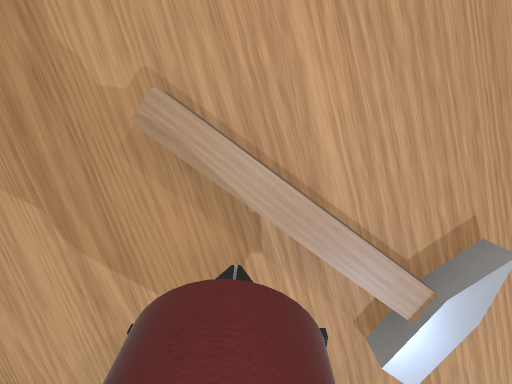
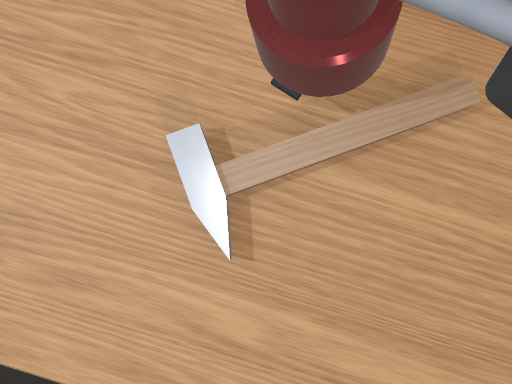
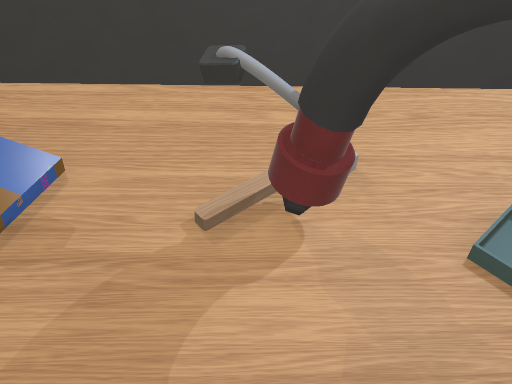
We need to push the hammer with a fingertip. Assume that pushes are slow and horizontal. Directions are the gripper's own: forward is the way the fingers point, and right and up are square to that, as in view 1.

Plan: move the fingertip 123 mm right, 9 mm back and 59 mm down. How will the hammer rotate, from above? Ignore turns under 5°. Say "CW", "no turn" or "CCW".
CCW

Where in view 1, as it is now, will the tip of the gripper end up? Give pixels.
(420, 365)
